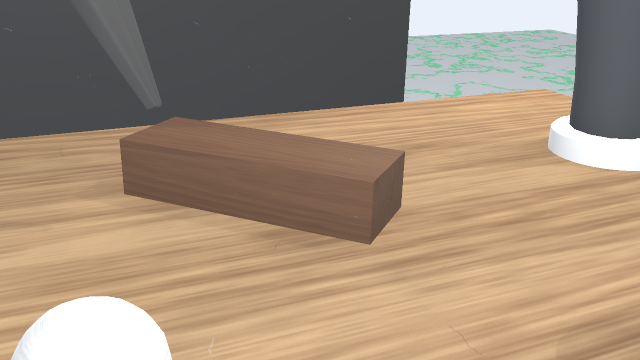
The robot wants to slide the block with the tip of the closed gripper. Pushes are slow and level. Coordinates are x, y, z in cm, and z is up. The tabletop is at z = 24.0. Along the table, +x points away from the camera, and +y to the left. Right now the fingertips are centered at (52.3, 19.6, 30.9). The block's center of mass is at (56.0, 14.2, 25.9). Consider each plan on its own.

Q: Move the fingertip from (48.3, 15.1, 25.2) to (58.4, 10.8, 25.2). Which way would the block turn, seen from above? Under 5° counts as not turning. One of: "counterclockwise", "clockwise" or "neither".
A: counterclockwise

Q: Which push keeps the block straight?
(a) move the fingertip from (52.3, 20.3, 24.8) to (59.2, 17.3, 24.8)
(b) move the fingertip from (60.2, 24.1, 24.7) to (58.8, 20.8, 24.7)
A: (b)

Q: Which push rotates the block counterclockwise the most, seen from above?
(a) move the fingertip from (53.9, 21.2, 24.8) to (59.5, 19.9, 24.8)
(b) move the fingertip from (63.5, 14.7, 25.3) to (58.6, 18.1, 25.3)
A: (b)

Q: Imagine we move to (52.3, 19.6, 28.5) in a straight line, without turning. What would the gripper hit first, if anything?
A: Nothing

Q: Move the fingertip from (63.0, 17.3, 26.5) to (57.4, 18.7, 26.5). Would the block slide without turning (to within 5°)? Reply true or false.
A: false

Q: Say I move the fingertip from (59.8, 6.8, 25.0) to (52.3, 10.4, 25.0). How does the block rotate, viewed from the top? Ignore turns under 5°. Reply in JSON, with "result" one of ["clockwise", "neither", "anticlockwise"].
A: {"result": "clockwise"}

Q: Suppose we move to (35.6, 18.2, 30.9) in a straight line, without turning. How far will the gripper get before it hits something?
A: All the way

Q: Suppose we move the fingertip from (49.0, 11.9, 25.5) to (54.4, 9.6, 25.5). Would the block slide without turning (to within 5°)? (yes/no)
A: no
